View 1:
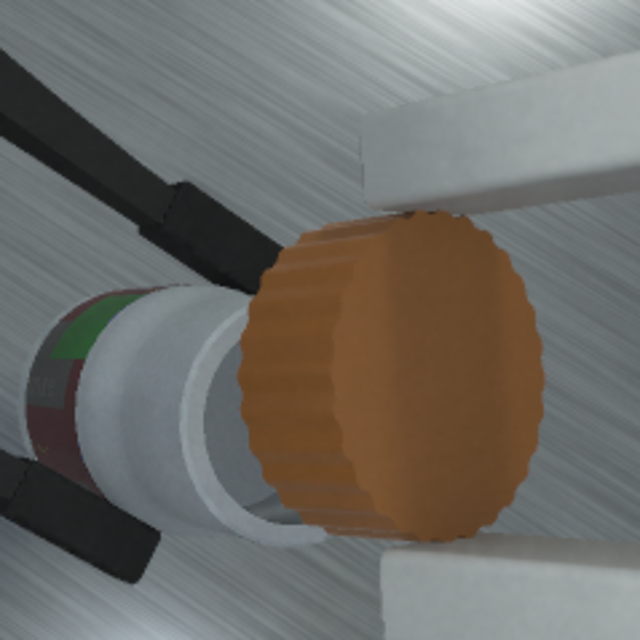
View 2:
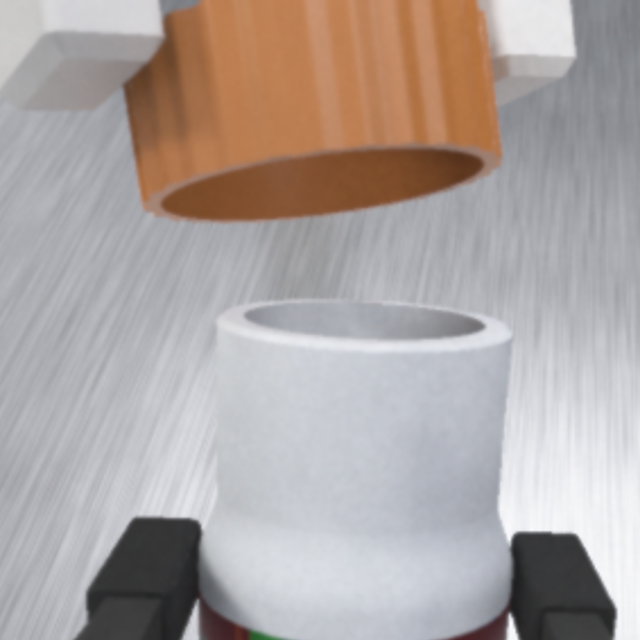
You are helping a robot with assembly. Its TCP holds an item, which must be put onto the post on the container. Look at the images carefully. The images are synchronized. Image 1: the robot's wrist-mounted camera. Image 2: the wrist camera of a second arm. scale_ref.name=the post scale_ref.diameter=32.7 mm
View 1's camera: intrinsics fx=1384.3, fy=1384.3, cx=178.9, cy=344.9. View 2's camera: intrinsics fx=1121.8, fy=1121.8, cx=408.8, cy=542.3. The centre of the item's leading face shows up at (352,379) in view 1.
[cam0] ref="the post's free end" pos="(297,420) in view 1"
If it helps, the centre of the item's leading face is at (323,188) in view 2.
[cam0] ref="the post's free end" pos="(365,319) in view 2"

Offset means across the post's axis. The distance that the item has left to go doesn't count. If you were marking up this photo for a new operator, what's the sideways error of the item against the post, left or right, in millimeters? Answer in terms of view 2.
Left, 5 mm
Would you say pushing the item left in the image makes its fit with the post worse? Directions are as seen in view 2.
Yes
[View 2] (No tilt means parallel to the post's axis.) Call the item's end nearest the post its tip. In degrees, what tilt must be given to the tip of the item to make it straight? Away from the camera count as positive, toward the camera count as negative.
+12°
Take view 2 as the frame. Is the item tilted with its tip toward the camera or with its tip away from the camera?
It's tilted 12° with its tip toward the camera.
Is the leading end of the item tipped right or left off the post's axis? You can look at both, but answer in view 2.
Right
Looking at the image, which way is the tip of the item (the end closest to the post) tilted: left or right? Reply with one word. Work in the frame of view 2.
right
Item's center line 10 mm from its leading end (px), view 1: (417,376)
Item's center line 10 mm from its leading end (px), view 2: (309,88)
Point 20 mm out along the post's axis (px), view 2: (372,127)
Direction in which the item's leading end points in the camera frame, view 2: [0.13, 0.98, 0.14]
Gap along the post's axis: 14 mm
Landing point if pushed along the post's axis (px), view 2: (320,321)
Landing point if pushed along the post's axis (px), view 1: (295,376)
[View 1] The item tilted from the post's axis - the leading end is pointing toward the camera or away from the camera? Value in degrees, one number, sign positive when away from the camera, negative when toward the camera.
-15
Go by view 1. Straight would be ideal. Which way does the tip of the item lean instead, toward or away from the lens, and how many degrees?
Toward the lens, 15°
